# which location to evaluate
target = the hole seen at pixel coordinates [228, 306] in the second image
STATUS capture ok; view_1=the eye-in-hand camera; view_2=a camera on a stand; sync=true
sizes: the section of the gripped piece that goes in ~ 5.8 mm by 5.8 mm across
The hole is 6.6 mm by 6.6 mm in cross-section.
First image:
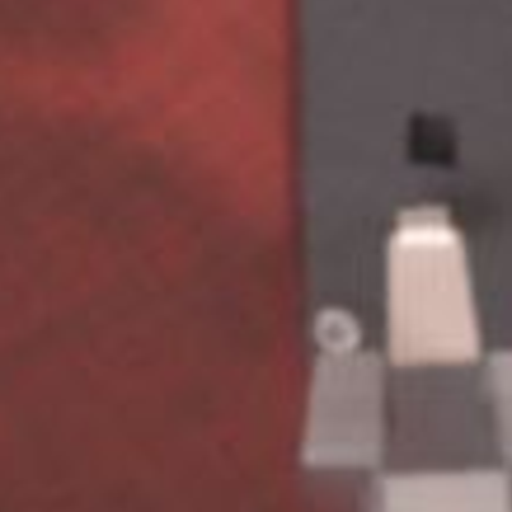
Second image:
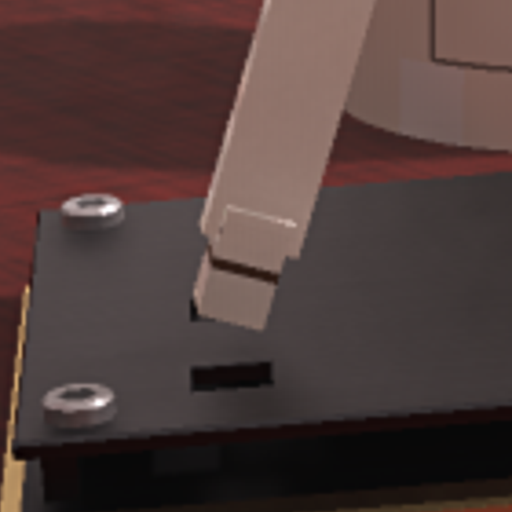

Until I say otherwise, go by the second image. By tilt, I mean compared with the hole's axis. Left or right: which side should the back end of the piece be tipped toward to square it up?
Left
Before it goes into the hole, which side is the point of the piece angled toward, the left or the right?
It's angled toward the left.
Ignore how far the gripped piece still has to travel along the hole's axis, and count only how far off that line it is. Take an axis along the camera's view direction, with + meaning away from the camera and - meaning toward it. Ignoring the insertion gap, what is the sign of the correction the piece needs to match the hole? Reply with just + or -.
+
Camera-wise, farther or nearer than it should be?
Nearer
